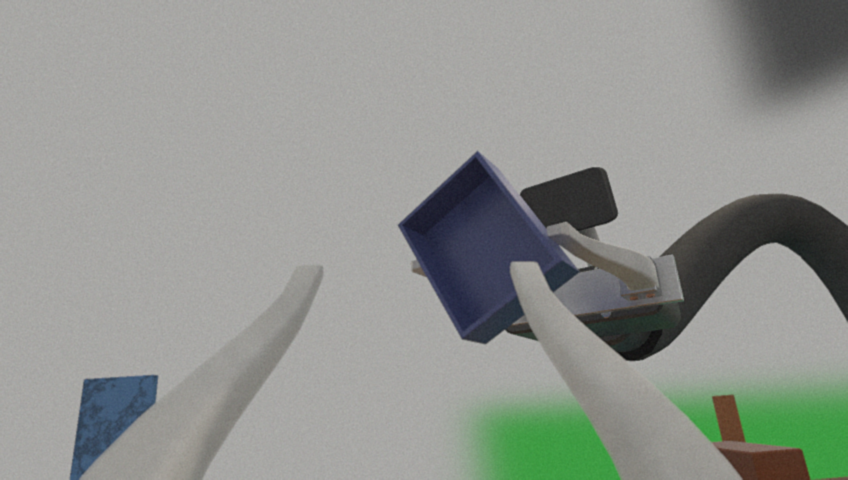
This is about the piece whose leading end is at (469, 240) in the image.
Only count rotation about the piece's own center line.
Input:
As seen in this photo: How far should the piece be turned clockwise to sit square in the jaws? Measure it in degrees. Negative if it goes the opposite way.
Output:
28.0

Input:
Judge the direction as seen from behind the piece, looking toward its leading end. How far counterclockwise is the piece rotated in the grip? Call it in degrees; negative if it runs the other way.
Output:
-28.0

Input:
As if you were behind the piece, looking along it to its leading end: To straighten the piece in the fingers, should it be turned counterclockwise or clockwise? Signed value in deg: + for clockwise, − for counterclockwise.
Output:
-28.0
